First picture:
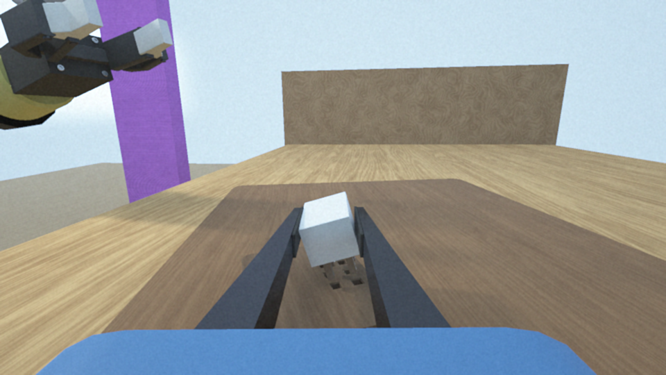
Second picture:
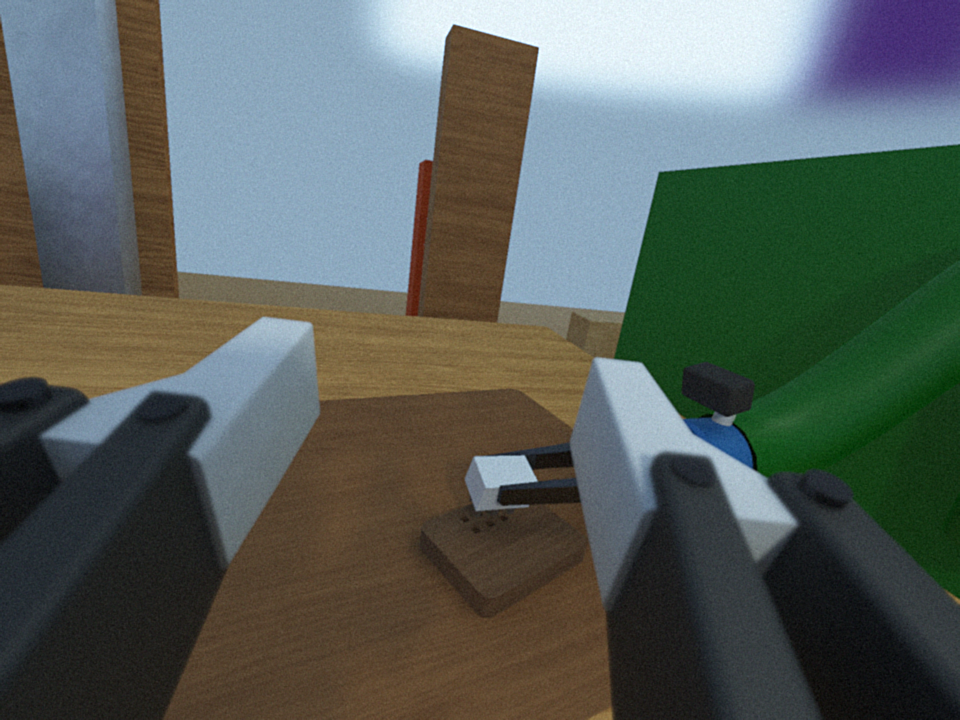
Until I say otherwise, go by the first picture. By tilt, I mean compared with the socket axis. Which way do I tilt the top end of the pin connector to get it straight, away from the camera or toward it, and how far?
Away from the camera, 4 degrees
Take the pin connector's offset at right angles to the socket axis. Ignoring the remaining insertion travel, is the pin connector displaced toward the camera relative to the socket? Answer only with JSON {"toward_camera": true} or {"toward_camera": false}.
{"toward_camera": true}
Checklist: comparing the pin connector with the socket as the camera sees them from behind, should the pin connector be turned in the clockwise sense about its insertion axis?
No
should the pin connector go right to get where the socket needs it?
no
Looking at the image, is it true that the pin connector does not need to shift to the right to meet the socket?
Yes
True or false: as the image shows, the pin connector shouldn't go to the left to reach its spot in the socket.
False
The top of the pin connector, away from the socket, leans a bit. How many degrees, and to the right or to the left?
16° to the left
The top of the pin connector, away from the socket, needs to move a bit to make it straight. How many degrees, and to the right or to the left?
16° to the right
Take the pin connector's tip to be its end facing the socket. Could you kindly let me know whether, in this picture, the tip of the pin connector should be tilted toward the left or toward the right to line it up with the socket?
The tip should be tilted toward the left.
